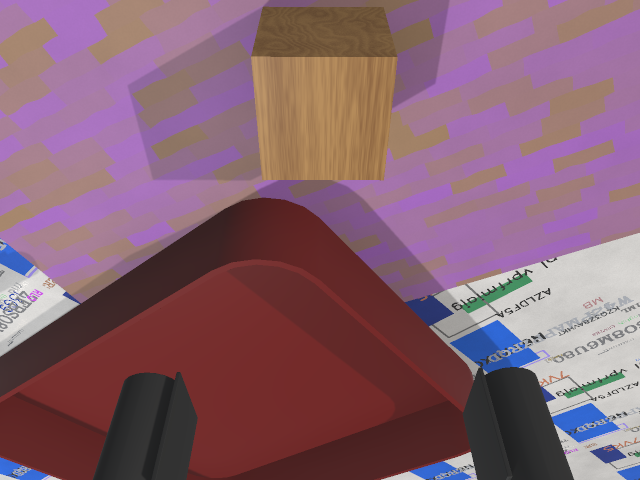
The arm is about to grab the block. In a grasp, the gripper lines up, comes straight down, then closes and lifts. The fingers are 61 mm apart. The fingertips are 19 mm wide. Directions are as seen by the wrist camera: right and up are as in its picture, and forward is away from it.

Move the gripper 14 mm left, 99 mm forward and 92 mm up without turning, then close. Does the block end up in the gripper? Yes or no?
No

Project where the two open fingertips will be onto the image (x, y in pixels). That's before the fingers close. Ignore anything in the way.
(217, 99) and (364, 96)

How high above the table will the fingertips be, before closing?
28 mm

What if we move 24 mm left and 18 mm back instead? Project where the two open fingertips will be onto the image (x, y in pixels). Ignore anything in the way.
(31, 426) and (366, 422)
